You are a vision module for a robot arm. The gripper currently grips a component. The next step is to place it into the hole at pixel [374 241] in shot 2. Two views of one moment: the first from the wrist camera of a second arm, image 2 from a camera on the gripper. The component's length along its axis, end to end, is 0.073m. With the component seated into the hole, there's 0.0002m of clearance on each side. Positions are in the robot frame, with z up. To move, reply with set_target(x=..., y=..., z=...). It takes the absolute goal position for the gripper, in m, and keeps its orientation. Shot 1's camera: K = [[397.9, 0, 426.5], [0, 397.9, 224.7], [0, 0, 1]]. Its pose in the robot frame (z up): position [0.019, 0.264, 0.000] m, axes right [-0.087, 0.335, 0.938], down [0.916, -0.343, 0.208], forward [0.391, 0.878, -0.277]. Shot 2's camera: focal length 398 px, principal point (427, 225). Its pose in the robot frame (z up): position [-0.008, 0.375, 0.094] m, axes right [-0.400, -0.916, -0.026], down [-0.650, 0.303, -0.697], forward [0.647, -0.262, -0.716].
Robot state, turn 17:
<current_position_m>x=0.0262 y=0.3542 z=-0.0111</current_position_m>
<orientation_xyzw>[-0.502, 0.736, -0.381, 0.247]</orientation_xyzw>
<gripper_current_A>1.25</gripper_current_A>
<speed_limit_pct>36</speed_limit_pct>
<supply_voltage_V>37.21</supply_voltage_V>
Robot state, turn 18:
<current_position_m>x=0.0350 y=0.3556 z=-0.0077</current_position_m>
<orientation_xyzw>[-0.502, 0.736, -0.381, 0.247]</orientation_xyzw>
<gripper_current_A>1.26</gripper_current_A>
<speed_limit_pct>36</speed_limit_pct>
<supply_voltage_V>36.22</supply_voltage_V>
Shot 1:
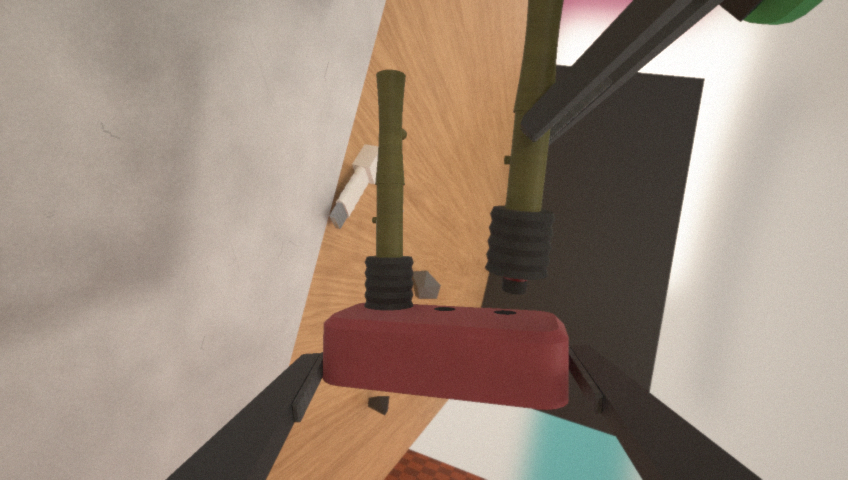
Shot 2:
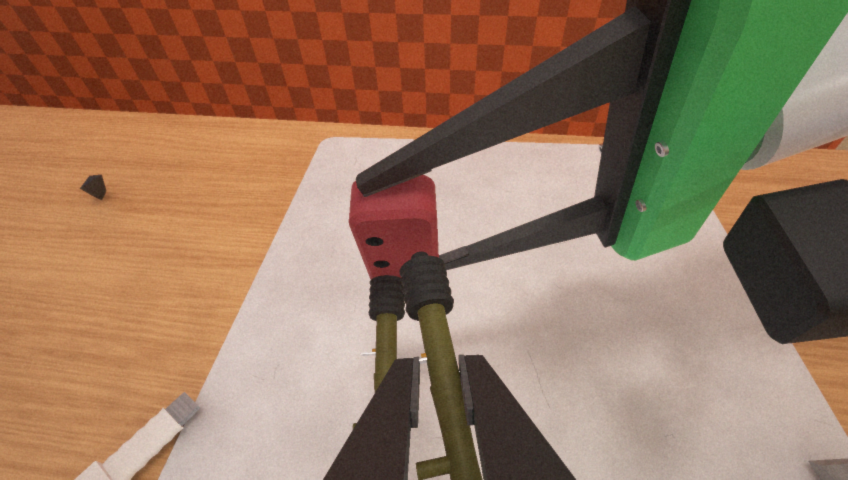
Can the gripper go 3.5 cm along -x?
set_target(x=0.0000, y=0.3556, z=-0.0077)

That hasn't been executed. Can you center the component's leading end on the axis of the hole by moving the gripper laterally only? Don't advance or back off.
set_target(x=0.0412, y=0.3693, z=-0.0109)

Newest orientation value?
[-0.502, 0.736, -0.381, 0.247]

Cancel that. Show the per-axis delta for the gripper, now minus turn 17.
x=0.0088 y=0.0014 z=0.0034
